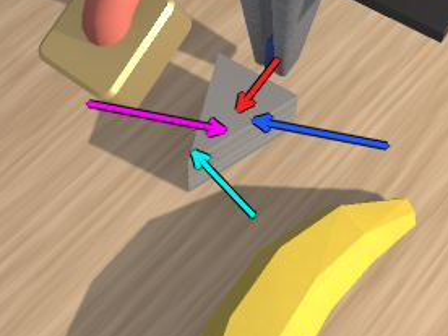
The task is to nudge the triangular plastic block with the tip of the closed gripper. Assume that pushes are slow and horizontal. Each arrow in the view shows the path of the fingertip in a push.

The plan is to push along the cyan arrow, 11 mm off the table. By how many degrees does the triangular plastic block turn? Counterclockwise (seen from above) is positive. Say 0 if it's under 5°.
-35
